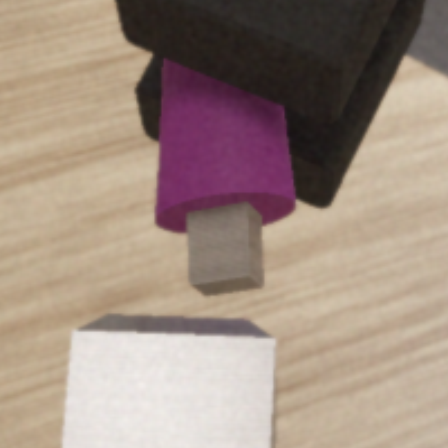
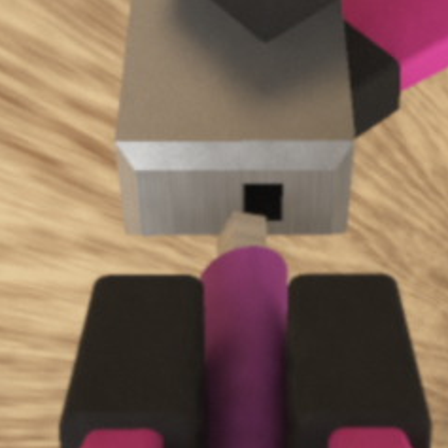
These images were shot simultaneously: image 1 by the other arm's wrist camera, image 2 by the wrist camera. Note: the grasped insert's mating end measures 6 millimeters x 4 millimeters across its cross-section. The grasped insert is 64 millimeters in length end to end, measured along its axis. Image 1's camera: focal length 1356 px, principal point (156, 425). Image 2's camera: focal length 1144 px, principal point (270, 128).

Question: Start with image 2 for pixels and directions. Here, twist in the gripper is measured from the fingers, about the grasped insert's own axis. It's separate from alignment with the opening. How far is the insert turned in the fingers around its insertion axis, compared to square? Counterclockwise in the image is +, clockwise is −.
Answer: -18°
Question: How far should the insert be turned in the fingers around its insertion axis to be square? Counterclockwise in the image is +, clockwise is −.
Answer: 18°
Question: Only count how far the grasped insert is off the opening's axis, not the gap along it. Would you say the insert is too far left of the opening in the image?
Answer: Yes
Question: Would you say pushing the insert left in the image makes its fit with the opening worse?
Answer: Yes
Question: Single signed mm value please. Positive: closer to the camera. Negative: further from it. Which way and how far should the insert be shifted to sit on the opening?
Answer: -3.2
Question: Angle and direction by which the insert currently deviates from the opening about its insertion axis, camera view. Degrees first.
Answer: 18° clockwise
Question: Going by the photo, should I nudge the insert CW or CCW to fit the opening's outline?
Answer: Nudge it 18° CCW.
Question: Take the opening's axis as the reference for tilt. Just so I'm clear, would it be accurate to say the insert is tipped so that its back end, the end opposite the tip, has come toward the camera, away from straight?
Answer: No
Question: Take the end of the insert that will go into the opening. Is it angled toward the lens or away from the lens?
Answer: Toward the lens
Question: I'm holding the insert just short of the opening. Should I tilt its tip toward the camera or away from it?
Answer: Away from the camera.
